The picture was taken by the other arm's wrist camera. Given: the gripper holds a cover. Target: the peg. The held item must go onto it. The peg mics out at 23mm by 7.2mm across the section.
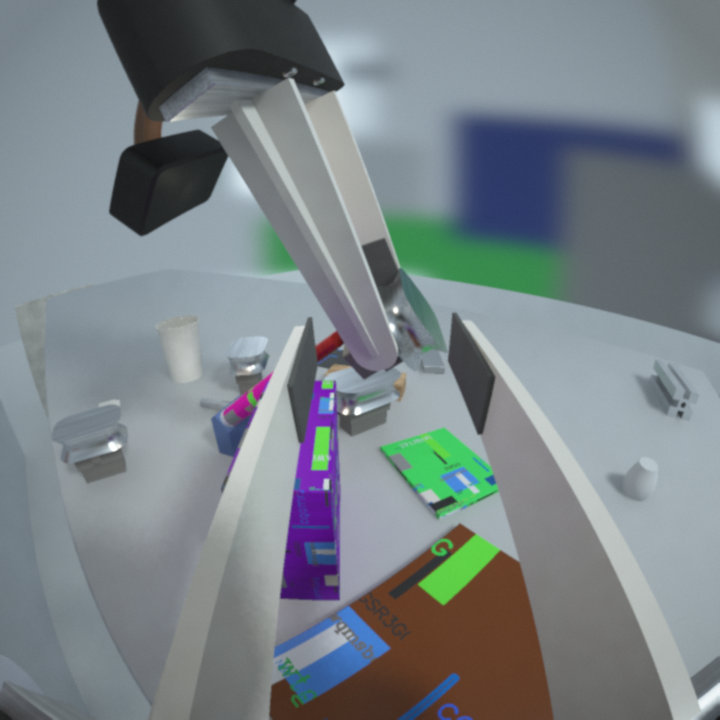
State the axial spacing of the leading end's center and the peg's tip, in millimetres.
2
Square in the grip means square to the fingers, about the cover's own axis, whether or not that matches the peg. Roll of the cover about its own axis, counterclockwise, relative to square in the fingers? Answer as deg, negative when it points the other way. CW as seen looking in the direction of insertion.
0
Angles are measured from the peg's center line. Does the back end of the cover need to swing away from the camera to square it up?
No
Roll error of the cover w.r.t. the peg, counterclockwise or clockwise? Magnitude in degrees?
17° counterclockwise
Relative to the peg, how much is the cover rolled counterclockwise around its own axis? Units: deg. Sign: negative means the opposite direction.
+17
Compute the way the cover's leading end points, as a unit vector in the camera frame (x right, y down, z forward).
[-0.78, 0.50, 0.37]
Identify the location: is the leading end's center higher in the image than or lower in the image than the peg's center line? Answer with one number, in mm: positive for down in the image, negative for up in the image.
+10
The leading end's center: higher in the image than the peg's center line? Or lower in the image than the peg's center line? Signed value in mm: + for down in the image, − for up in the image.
+10
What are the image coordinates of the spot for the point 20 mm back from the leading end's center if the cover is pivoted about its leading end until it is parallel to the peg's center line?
(386, 330)
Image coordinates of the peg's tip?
(341, 336)
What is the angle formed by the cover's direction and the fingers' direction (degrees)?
75
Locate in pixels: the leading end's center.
(355, 350)
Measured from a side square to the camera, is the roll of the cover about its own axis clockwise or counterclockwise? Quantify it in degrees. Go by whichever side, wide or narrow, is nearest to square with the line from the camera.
24° counterclockwise
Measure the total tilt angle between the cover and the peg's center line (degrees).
5
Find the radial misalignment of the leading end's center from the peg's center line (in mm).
10
